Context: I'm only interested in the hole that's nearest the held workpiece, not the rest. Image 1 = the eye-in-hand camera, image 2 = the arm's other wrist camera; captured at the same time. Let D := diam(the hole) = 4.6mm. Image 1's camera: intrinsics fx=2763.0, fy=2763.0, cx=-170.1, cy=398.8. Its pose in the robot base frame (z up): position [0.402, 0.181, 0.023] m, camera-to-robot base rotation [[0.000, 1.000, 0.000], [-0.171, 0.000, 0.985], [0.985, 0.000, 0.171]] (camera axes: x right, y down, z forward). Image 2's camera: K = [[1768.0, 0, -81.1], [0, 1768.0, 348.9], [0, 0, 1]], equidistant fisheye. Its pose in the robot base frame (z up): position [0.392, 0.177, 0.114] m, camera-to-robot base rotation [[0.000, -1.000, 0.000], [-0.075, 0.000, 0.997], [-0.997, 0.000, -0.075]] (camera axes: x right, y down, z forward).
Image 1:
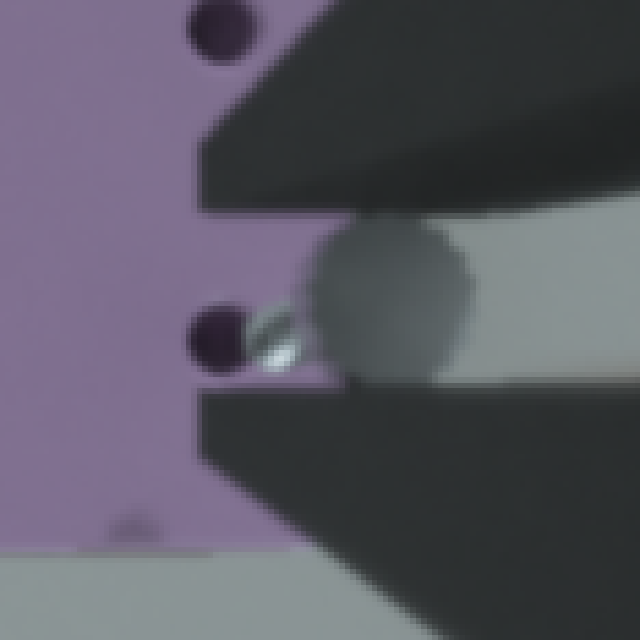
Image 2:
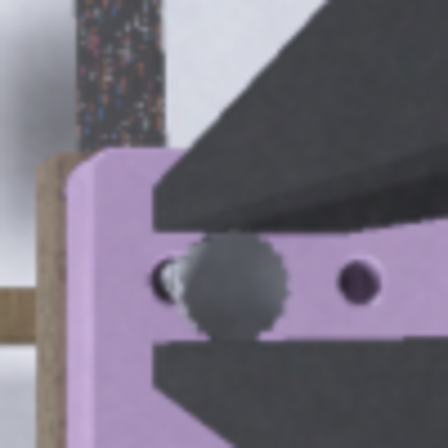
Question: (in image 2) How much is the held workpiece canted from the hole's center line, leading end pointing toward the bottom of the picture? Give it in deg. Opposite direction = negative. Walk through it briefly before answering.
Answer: Leading end at [182, 276]
10 mm back along its center line: [208, 281]
If it were straight, that would be at [208, 272]
The difference has a component of 9.5 px toward the bottom of the picture
At about 11.38 px/mm, that's 9.5 / 11.38 = 0.8 mm
Its rear end leans asin(0.8 / 10) = 5° that way, so its leading end points toward the top of the picture
So: -5
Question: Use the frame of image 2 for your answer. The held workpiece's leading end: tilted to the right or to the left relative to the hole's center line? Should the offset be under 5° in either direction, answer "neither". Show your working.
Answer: Leading end at [182, 276]
10 mm back along its center line: [208, 281]
If it were straight, that would be at [208, 272]
The difference has a component of 0.6 px to the right
At about 11.02 px/mm, that's 0.6 / 11.02 = 0.1 mm
Its rear end leans asin(0.1 / 10) = 1° that way, so its leading end points to the left
So: neither
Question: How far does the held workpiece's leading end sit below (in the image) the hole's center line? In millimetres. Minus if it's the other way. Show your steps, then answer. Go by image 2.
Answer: Leading end at [182, 276], hole at [174, 280]
Gap along the axis ≈ 7.3 mm
Pushed straight in, it lands at [166, 279]
Its miss has a component of 0.5 px toward the top of the picture
Scale that way ≈ 10.26 px/mm
Offset = 0.5 / 10.26 = 0.0 mm
So: 0.0
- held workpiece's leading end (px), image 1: [275, 338]
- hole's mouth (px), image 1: [224, 340]
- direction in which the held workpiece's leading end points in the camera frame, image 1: [-0.16, 0.08, 0.98]
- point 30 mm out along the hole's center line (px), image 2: [254, 266]
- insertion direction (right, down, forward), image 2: [-0.08, 0.00, 1.00]
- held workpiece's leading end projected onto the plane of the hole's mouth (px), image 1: [236, 341]
